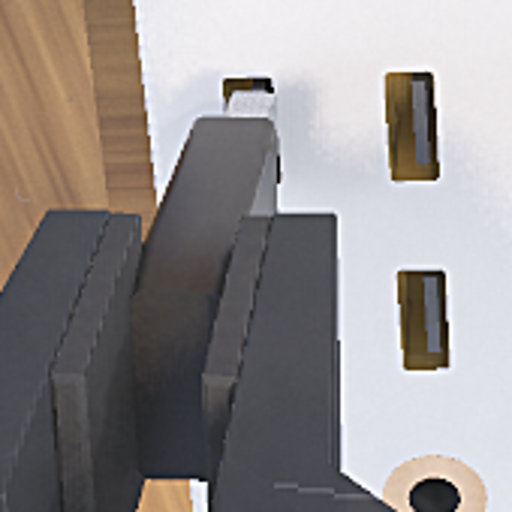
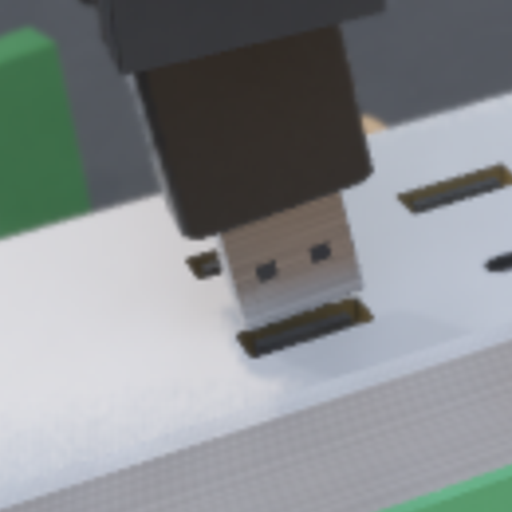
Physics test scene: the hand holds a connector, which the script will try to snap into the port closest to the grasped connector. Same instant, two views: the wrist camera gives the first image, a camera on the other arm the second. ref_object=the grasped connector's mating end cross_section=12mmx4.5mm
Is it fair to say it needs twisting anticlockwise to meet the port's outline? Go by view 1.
Yes
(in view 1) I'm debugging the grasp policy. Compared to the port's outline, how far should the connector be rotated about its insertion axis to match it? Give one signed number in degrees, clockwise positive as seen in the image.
-3°
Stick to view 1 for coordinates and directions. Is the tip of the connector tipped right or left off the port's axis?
Right
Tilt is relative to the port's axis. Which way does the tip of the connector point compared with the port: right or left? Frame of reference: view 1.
Right
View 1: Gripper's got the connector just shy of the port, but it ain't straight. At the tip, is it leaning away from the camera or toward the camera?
Away
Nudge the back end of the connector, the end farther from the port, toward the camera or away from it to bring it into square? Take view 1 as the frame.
Away from it
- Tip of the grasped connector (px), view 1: (255, 146)
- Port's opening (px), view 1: (252, 132)
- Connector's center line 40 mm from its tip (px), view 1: (179, 386)
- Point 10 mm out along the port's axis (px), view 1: (238, 187)
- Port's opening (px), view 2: (305, 326)
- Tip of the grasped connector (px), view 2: (299, 300)
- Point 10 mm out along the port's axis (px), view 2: (290, 236)
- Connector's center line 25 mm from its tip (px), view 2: (238, 70)
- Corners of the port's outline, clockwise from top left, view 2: (233, 333), (357, 295), (376, 319), (250, 360)
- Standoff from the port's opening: 0.0025 m
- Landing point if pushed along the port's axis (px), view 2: (303, 323)
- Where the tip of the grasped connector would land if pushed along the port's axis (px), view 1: (258, 133)
